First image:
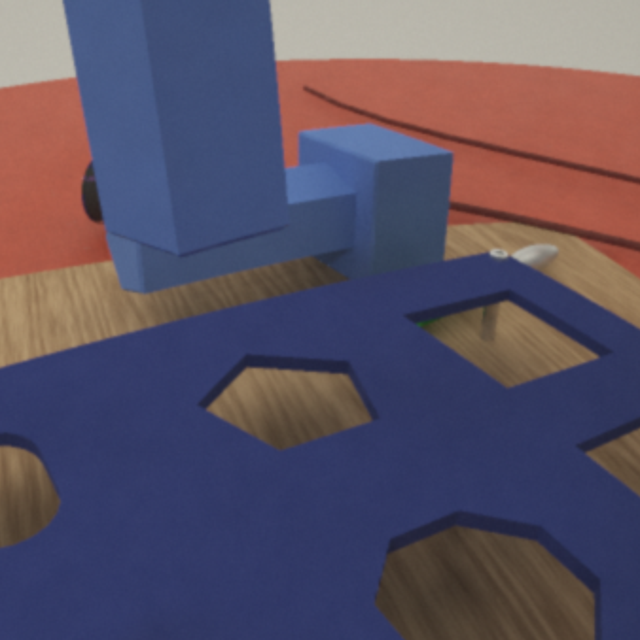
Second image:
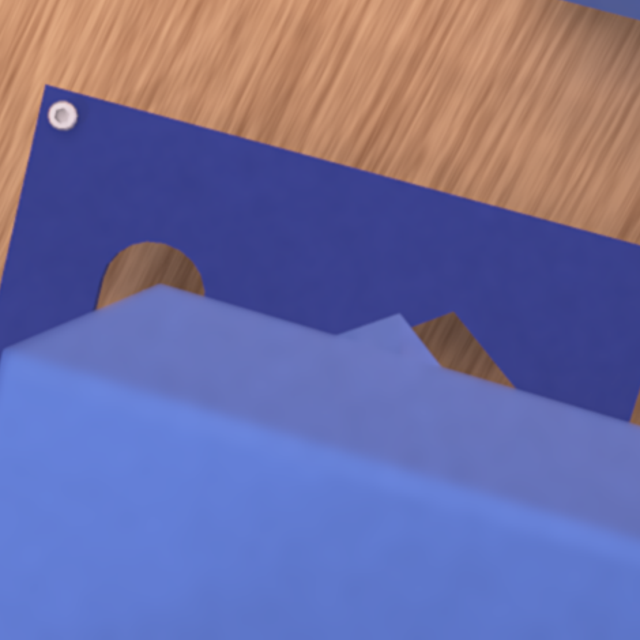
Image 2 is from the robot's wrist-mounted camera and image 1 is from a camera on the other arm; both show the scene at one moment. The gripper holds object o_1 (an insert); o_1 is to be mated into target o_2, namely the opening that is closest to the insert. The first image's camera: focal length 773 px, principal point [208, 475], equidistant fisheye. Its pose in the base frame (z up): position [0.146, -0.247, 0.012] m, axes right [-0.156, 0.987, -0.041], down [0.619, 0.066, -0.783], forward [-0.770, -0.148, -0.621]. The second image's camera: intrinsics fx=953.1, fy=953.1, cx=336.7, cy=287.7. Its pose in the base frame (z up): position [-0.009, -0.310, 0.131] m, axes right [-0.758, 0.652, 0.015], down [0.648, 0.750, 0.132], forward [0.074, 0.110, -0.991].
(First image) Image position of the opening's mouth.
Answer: [290, 395]
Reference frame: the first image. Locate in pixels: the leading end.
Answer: [201, 220]
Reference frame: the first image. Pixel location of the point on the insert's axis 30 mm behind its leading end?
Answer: [180, 62]
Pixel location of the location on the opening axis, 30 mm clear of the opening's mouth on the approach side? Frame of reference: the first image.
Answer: [292, 264]
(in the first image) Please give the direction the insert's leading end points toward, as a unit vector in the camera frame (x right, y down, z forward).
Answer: [0.12, 0.76, 0.64]
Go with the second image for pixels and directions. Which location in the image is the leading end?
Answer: [371, 406]
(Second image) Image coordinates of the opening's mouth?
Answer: [428, 397]
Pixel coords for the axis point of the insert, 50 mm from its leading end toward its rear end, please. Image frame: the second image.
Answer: [360, 497]
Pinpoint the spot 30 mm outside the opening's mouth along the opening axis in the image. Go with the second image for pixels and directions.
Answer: [446, 436]
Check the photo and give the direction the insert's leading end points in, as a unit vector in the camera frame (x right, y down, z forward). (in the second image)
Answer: [0.06, -0.11, 0.99]
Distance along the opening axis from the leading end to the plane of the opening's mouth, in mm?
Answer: 40.7 mm
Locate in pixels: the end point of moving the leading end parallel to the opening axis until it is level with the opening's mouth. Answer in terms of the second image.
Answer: [362, 359]
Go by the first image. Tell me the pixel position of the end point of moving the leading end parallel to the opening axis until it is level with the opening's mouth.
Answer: [210, 405]
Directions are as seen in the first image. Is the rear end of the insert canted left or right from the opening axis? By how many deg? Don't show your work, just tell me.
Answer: left, 4°
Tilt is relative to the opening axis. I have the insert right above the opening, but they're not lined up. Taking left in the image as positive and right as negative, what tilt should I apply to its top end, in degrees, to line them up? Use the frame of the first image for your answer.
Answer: -4°
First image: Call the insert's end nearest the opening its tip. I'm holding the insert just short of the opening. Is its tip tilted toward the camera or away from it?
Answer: Away from the camera.
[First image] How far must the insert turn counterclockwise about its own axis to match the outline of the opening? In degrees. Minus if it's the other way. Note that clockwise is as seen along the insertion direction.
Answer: 1
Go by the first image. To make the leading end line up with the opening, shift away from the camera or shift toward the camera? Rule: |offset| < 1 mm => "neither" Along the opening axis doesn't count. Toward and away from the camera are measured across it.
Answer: away
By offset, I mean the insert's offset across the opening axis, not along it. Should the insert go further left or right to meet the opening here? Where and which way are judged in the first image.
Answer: right
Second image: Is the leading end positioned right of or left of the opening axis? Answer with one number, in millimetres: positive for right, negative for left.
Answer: -14.9
